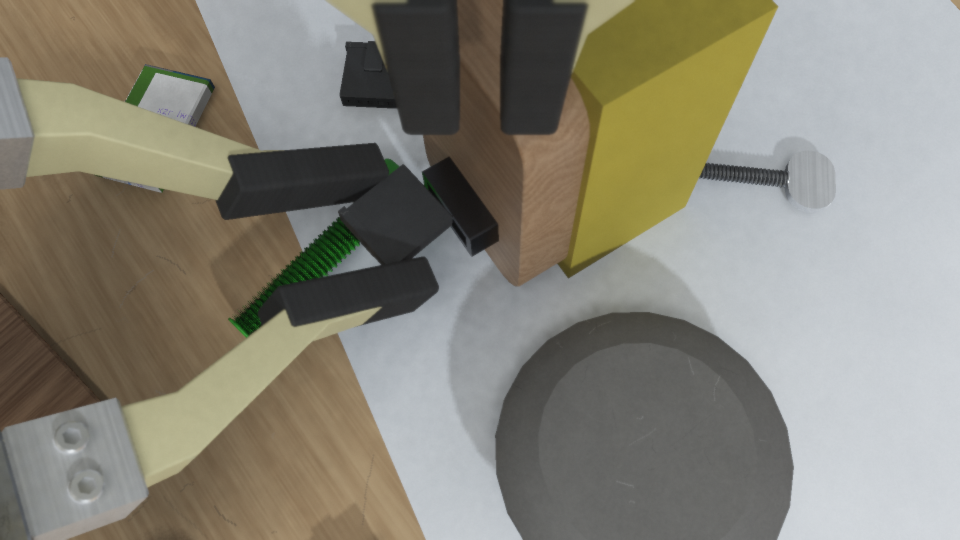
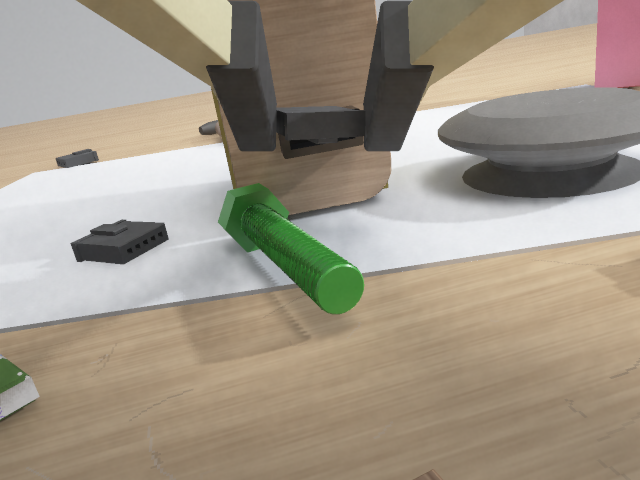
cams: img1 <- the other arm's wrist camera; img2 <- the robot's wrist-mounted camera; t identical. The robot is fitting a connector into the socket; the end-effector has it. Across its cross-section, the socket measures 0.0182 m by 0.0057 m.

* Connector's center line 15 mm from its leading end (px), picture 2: (321, 123)
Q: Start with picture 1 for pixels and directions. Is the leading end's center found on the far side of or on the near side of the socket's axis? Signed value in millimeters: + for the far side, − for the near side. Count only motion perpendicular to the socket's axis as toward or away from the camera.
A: -3
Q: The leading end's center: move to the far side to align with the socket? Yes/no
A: Yes
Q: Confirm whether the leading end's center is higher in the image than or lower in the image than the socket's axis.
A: Higher
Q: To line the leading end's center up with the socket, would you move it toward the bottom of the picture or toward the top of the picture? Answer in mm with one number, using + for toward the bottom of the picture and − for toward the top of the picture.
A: 6
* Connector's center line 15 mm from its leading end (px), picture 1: (380, 232)
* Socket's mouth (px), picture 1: (446, 214)
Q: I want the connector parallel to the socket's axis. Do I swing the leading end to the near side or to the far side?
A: Near side
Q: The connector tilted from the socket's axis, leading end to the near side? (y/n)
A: No
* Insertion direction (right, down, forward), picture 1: [0.84, -0.50, 0.18]
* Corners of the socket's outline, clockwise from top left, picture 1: (426, 181), (465, 237), (466, 247), (428, 192)
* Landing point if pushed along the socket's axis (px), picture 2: (302, 116)
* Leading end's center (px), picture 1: (428, 194)
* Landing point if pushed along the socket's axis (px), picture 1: (435, 190)
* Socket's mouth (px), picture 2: (321, 133)
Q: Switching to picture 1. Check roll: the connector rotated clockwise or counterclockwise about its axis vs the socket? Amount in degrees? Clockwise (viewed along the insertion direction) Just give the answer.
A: Clockwise, 9°
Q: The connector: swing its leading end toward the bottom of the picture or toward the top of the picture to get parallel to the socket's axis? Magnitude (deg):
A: Down, 9°
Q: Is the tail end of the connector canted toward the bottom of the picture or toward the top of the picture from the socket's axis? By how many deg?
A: Down, 9°
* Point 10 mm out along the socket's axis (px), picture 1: (411, 234)
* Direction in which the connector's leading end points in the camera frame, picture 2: [-0.32, -0.31, 0.90]
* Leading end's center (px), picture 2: (303, 117)
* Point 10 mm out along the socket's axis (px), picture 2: (327, 139)
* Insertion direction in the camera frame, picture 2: [-0.15, -0.34, 0.93]
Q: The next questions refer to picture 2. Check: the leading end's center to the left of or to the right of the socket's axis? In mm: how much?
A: Left, 5 mm
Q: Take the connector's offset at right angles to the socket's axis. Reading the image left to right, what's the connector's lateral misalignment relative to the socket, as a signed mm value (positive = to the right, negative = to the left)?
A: -5 mm
